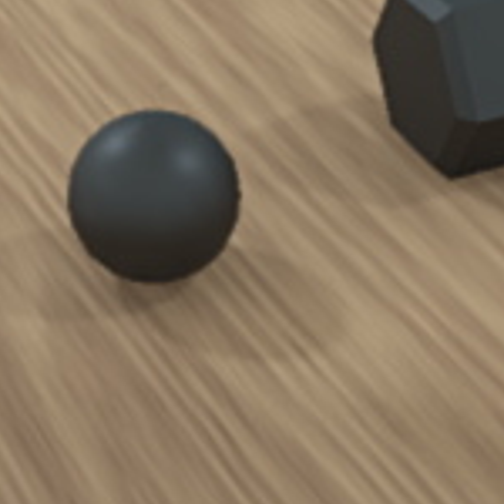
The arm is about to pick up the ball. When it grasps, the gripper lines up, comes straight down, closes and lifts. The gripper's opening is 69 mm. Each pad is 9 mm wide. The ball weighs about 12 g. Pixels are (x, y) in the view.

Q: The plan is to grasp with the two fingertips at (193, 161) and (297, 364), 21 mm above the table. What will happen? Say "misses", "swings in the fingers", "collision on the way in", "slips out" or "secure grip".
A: collision on the way in
